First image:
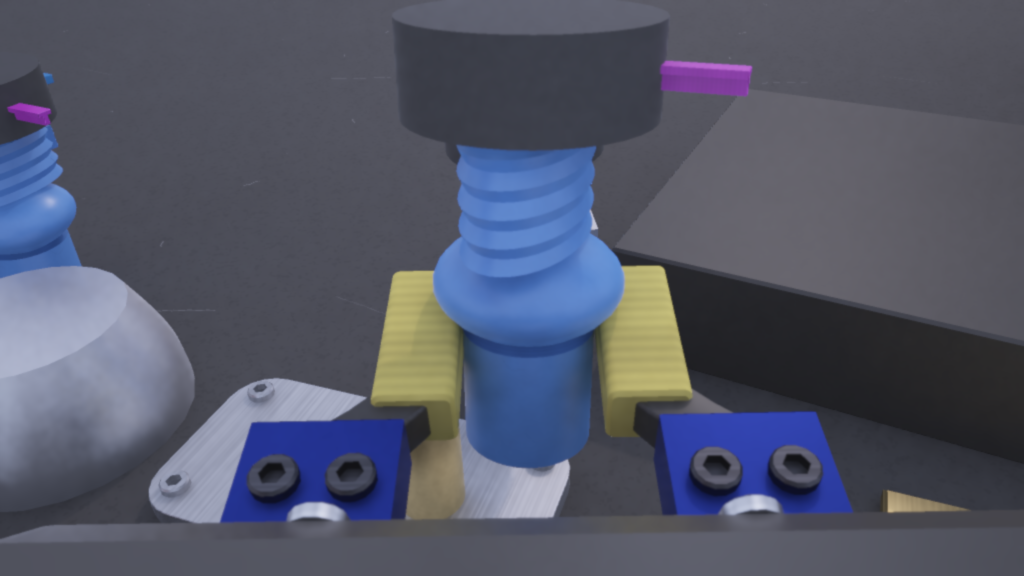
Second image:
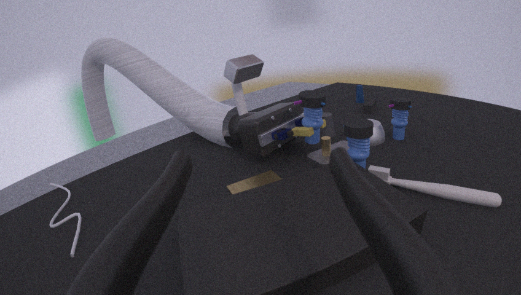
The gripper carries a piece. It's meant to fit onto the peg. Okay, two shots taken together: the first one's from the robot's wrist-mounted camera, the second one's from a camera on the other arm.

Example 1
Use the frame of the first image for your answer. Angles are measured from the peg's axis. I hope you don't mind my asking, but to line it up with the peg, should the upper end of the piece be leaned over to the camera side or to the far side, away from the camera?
Camera side

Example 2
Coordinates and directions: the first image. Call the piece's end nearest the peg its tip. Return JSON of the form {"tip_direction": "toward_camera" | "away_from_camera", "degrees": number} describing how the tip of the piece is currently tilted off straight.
{"tip_direction": "toward_camera", "degrees": 6.5}

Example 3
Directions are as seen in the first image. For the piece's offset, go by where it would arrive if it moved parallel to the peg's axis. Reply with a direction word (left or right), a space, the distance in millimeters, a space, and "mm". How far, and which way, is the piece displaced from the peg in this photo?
right 15 mm

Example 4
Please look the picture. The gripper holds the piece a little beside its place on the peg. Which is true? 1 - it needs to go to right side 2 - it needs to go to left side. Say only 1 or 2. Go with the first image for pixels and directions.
2

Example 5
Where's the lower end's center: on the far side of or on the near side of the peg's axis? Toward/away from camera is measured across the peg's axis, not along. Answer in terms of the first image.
Near side

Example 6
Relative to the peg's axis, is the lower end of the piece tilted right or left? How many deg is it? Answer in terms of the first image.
2.1 degrees left

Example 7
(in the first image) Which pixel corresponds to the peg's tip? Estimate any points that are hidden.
(419, 396)

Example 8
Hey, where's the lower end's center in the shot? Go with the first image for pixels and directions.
(527, 430)

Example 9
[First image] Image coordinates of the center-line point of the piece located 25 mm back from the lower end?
(528, 269)

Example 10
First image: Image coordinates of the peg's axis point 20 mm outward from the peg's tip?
(406, 285)

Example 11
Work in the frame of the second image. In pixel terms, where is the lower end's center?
(312, 140)

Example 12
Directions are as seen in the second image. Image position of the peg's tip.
(325, 137)

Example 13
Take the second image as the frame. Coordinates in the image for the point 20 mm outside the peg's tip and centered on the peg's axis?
(325, 121)

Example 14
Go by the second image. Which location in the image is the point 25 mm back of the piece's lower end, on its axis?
(312, 120)

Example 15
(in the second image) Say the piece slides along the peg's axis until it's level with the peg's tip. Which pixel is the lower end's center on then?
(312, 141)

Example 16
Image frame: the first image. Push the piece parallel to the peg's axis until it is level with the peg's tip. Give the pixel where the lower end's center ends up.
(527, 436)

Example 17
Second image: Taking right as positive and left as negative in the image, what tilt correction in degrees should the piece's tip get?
4.8°
